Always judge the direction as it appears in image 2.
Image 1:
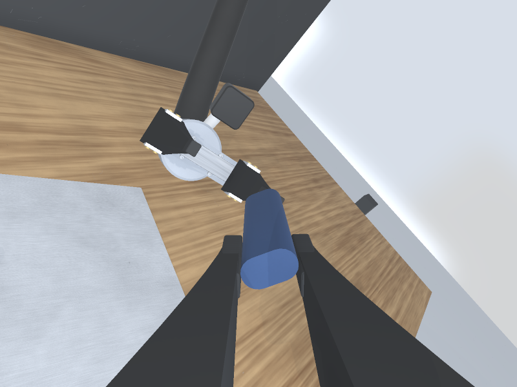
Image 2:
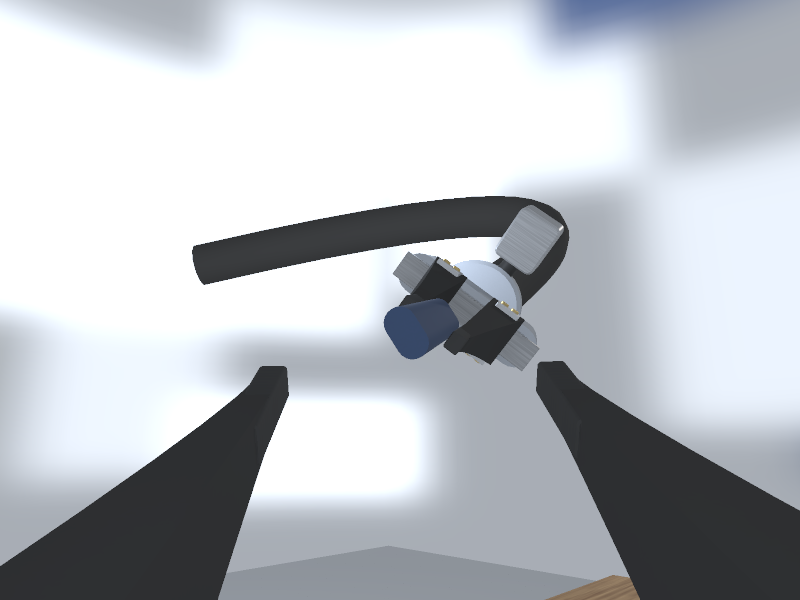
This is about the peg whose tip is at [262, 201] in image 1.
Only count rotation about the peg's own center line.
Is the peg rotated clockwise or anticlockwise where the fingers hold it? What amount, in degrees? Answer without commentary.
21° clockwise

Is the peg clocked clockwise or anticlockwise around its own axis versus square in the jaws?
Clockwise

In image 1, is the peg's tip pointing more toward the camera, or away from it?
Away

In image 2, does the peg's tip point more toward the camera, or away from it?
Toward
